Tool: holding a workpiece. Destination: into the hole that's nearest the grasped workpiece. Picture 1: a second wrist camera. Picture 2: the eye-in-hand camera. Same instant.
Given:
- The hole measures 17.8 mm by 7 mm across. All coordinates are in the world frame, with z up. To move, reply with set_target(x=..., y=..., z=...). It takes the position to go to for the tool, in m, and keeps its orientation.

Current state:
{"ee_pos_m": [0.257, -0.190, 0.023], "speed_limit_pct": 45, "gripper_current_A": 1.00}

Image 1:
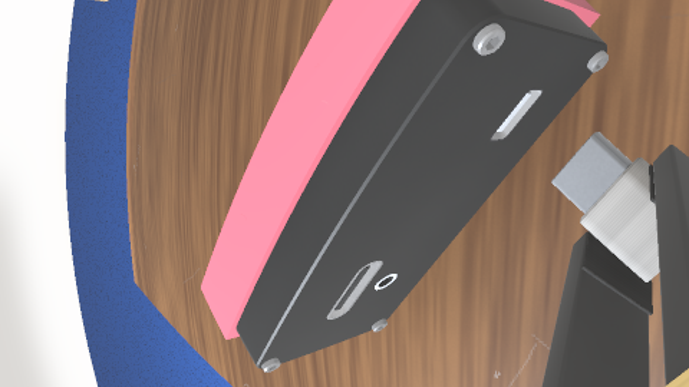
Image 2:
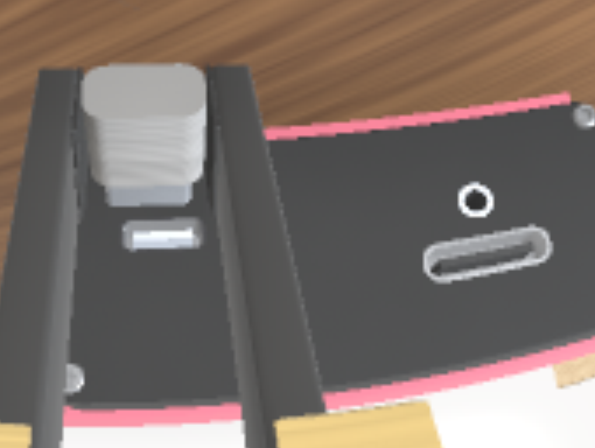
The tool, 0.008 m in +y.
set_target(x=0.257, y=-0.182, z=0.023)

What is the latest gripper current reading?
1.00 A
